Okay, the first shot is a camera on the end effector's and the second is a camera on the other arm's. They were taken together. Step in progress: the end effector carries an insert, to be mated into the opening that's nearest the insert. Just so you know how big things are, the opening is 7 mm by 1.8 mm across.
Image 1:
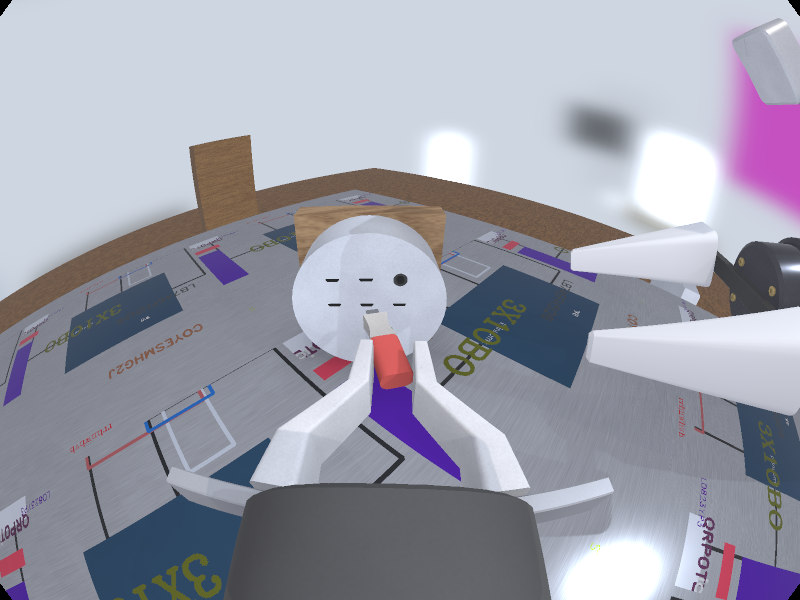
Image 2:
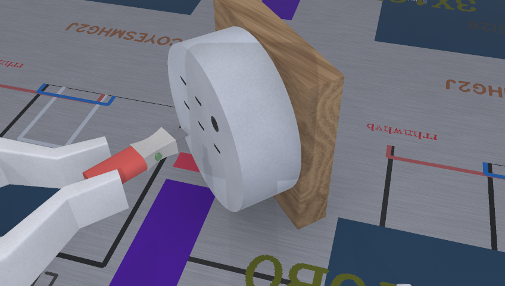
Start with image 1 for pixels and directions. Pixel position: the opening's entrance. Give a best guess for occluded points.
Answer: (366, 304)
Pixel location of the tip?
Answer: (371, 310)
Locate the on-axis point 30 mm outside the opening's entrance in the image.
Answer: (365, 342)
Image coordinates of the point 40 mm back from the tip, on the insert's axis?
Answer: (392, 367)
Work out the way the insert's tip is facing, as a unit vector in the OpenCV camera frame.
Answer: [-0.28, -0.54, 0.80]
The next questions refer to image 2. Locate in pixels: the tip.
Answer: (184, 131)
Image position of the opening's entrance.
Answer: (201, 126)
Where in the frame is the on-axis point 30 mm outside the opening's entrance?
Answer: (139, 148)
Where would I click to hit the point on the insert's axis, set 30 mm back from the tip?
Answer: (126, 164)
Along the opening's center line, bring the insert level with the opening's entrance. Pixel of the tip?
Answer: (203, 124)
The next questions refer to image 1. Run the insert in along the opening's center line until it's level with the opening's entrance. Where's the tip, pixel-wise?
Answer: (371, 300)
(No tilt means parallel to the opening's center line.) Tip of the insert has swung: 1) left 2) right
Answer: 1
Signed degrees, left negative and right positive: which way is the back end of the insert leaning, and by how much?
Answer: +12°
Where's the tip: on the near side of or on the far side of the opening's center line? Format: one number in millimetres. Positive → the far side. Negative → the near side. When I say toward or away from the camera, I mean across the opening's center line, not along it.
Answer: -3
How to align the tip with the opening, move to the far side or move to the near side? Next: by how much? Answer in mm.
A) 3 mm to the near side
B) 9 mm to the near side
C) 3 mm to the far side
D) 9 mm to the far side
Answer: C
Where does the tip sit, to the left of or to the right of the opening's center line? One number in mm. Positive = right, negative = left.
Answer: +3
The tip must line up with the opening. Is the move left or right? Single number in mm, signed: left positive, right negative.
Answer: +3
